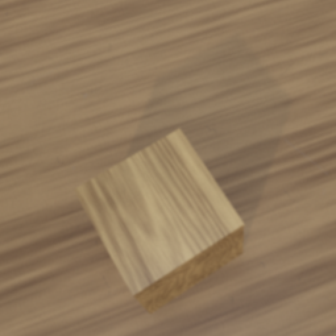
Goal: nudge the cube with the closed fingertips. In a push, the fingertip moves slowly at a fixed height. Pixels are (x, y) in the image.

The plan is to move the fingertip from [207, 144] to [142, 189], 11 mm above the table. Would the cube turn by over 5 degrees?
Yes.
